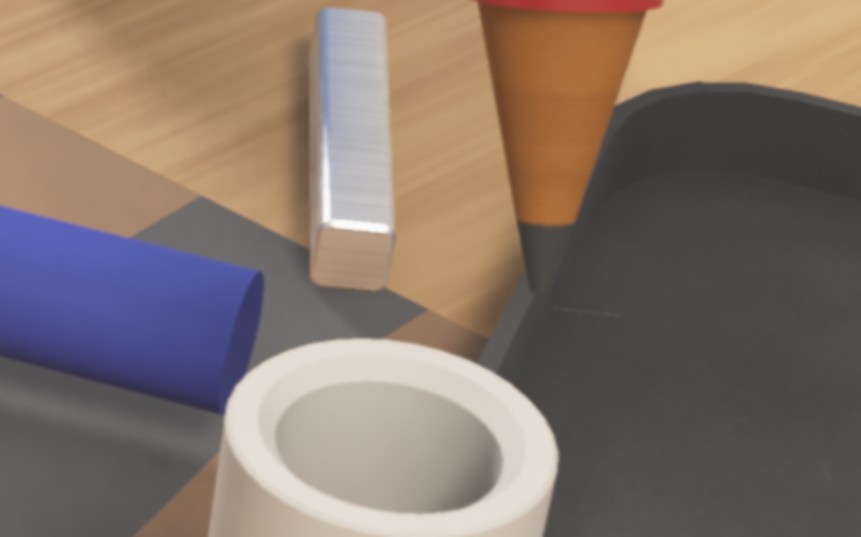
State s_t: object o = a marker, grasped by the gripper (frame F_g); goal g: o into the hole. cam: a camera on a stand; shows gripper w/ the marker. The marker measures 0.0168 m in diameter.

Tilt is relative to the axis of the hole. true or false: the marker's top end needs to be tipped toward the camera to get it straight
true

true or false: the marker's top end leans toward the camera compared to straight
false

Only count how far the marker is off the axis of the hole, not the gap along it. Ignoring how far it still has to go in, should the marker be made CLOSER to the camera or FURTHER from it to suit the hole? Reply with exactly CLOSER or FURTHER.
CLOSER

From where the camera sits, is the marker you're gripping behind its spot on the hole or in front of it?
Behind

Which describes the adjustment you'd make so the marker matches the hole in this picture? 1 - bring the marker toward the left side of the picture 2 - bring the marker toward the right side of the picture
1

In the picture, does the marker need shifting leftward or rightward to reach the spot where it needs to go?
It needs shifting leftward.

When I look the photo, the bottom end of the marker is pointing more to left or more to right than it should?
right

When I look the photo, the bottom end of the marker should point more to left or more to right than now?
left
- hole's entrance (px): (391, 431)
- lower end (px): (539, 291)
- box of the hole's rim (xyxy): [277, 365, 506, 501]
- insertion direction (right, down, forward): [-0.08, 0.80, 0.60]
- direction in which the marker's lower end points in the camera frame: [-0.03, 0.96, 0.27]
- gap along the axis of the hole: 9.4 mm
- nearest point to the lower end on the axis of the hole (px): (408, 342)
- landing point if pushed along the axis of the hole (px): (521, 379)
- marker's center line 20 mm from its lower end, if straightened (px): (581, 90)
